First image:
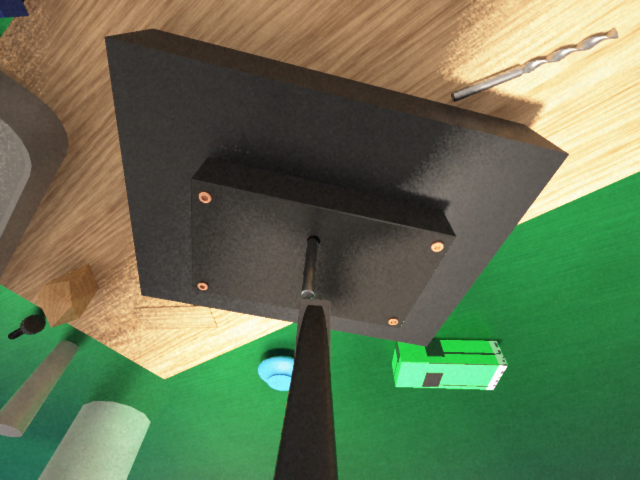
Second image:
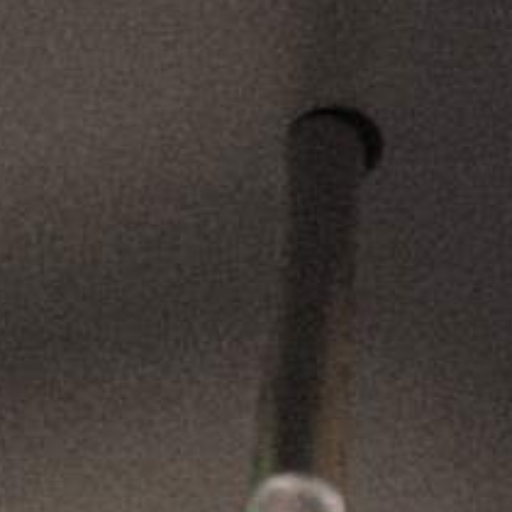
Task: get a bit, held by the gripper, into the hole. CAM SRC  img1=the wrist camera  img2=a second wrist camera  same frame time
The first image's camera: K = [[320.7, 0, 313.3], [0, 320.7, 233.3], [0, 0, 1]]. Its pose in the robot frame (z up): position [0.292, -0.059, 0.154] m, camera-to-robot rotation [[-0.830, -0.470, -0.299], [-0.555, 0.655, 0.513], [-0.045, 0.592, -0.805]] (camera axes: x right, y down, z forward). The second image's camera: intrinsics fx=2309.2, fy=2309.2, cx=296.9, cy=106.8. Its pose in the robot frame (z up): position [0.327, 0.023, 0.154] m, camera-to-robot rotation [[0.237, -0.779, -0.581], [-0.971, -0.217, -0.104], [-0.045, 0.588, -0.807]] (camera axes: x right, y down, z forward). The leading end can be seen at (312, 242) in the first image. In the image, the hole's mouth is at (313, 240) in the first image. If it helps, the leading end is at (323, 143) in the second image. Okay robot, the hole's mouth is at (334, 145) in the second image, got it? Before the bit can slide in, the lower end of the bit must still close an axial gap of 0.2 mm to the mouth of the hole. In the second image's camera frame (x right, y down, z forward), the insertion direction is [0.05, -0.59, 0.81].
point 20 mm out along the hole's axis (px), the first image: (310, 276)
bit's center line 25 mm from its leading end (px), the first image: (308, 289)
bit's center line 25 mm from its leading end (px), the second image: (298, 474)
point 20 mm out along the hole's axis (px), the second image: (320, 401)
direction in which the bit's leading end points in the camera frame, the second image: [0.05, -0.58, 0.81]
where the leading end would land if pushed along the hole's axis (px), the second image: (323, 142)
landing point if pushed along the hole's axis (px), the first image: (312, 241)
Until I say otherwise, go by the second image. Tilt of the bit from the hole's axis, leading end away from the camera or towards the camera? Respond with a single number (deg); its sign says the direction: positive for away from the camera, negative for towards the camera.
0
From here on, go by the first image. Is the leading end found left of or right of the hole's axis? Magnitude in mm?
0 mm
